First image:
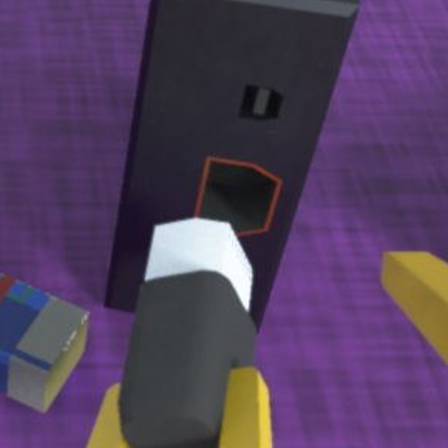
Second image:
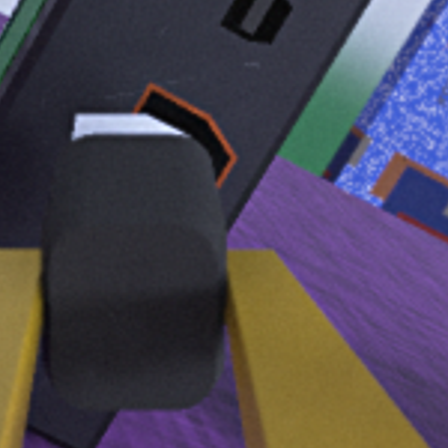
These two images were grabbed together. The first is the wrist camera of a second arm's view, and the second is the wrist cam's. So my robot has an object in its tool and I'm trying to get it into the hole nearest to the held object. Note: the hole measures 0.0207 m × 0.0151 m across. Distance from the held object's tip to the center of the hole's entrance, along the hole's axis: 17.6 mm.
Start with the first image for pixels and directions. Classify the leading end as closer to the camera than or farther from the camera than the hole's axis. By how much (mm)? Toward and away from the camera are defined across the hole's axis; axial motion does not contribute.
0.6 mm closer
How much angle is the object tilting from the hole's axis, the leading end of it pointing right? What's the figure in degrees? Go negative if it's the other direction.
2
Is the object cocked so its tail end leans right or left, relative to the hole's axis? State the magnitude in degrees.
2° left
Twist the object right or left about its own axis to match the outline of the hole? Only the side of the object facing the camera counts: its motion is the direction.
Right
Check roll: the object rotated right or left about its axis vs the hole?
Left
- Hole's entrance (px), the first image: (236, 200)
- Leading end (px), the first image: (206, 252)
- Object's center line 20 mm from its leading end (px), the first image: (196, 325)
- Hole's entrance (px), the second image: (161, 175)
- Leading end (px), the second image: (133, 189)
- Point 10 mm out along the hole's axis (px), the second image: (165, 193)
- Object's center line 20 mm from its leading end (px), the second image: (133, 233)
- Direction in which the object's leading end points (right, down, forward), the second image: [0.00, -0.26, 0.97]
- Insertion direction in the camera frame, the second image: [-0.04, -0.26, 0.96]
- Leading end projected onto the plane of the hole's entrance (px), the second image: (128, 157)
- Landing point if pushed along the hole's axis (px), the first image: (212, 196)
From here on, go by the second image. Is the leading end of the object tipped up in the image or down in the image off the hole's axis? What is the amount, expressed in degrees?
0°
